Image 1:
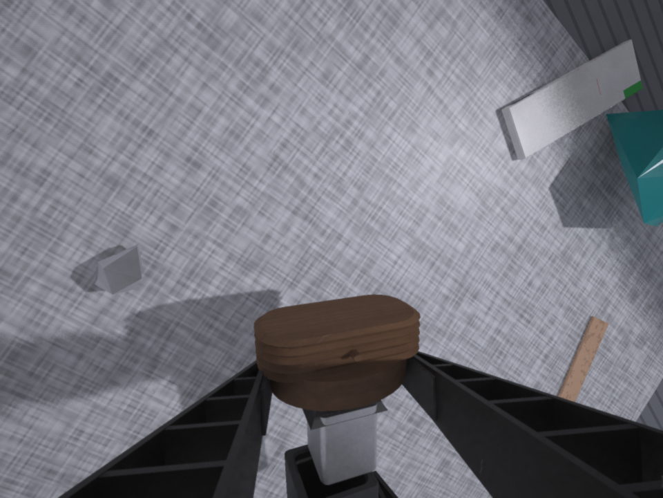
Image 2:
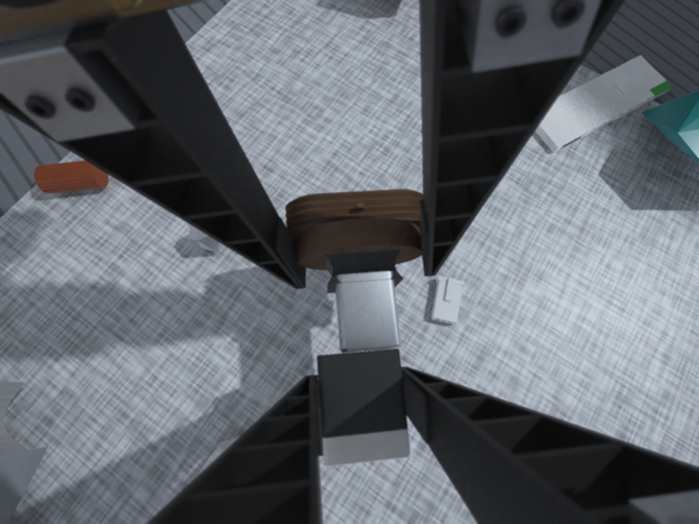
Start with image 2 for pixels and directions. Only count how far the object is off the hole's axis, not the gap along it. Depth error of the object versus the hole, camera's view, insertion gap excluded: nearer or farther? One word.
farther
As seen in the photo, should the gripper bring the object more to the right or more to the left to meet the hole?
It should bring it more to the left.
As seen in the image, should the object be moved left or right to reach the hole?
Left
